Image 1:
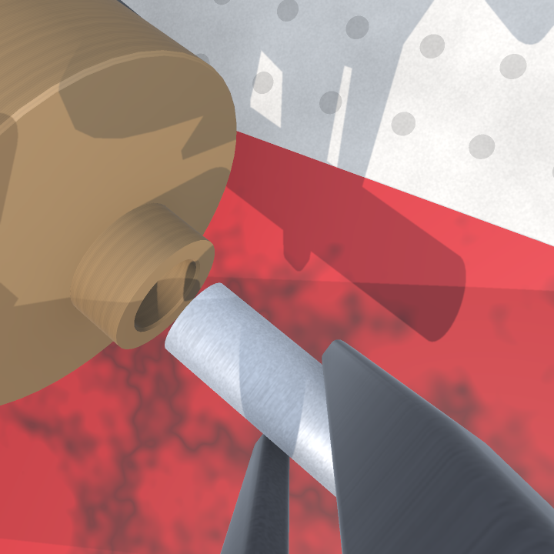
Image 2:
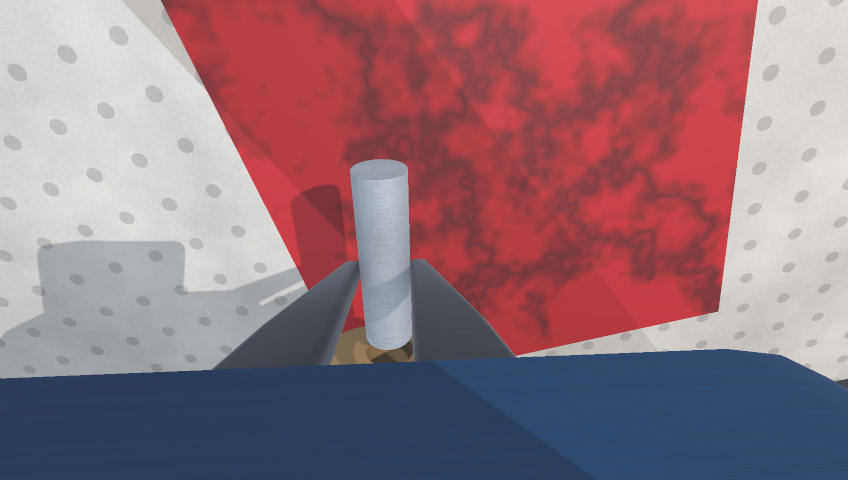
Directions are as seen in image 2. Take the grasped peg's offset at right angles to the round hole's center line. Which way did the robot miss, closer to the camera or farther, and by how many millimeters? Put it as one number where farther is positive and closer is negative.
+1.0 mm
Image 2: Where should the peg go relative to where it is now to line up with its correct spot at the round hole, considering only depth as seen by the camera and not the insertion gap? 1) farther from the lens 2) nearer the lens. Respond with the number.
2
